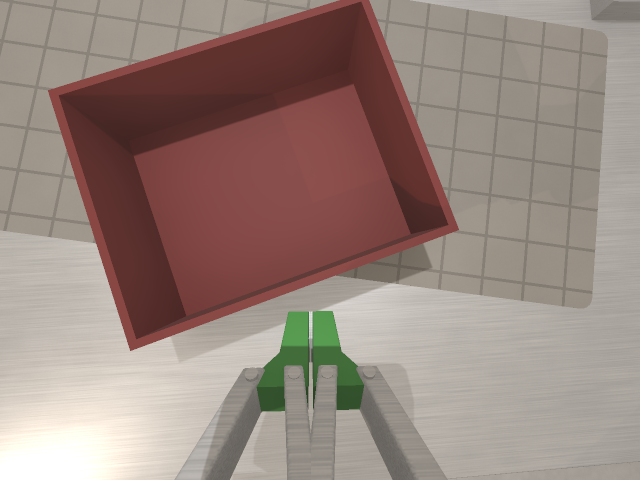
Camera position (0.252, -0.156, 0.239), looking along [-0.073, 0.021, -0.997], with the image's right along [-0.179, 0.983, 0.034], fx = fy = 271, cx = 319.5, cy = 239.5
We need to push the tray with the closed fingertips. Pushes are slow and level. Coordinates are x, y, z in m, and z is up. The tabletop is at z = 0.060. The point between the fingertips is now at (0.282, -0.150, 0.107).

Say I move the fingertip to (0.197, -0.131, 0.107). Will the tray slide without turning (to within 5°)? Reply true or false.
false

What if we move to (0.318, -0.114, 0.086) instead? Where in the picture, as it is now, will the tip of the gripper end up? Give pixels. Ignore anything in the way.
(363, 390)

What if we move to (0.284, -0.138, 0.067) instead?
(328, 314)
